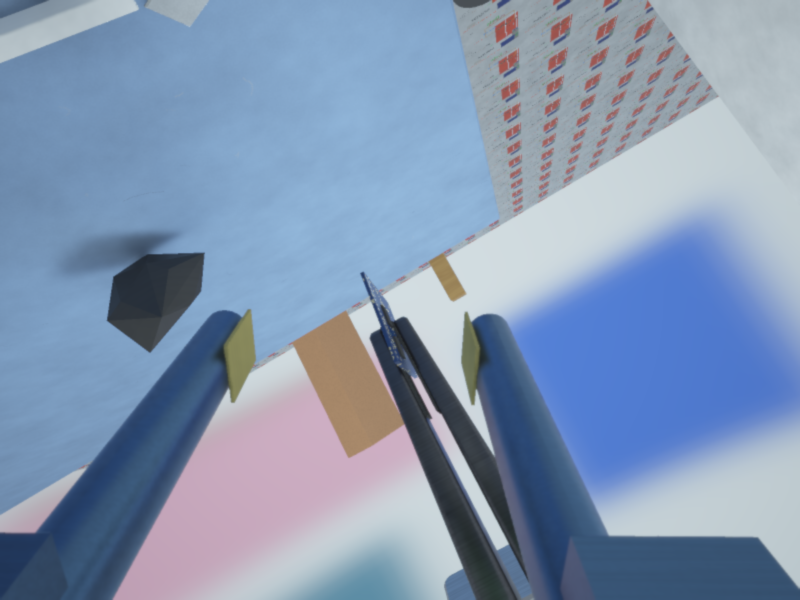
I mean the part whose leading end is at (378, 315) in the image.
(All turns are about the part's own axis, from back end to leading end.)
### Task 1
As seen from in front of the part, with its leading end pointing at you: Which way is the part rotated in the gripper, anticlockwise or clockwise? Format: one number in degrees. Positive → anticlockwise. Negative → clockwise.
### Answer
-6
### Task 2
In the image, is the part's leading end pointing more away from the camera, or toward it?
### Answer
toward
